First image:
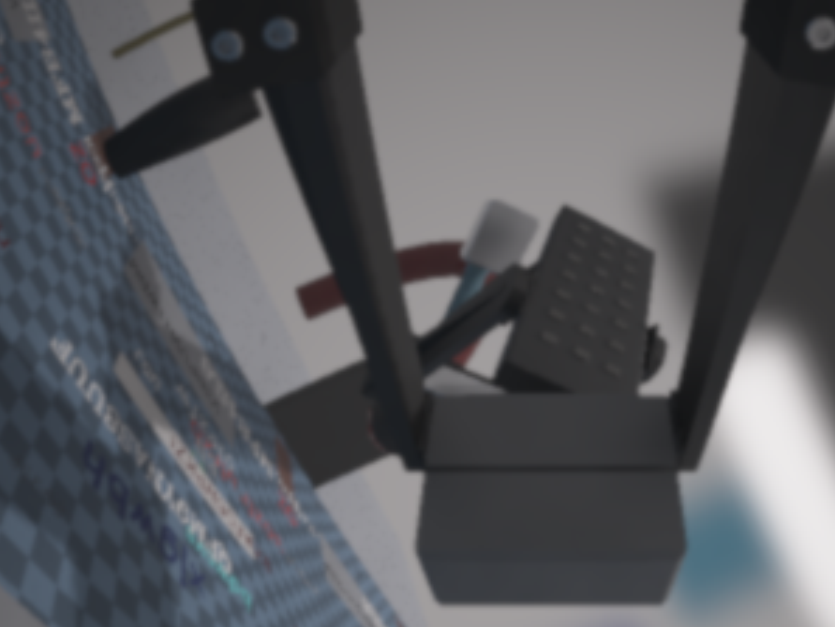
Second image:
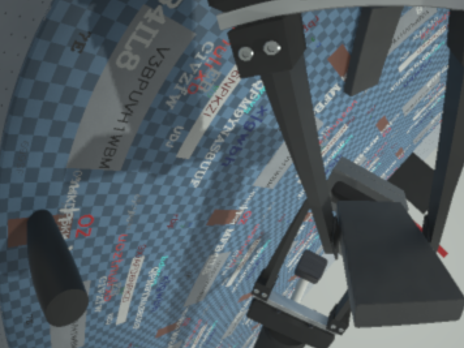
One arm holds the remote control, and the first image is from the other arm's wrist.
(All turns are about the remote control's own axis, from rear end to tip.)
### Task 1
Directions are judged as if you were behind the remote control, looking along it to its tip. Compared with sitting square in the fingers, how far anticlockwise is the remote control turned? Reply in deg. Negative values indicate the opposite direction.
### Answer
-7

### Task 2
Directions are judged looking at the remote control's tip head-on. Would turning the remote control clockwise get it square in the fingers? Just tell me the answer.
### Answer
Yes

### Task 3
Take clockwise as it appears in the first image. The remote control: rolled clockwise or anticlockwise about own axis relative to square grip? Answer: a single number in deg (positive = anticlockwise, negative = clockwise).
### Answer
7

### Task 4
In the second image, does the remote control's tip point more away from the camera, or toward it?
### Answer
Away
